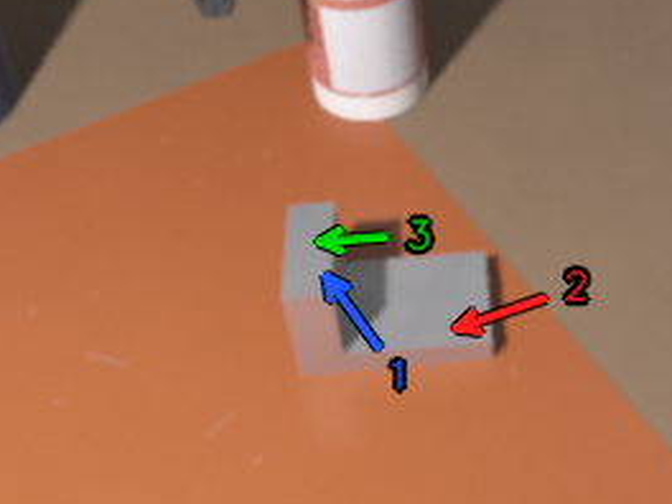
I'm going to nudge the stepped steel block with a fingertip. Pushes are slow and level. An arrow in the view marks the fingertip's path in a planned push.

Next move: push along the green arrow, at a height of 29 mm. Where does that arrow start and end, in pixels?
From (384, 236) to (320, 241)

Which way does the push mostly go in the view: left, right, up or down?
left

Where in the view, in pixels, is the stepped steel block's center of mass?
(361, 297)

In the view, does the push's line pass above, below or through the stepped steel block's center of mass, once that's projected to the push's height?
Above it

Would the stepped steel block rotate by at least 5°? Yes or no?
Yes
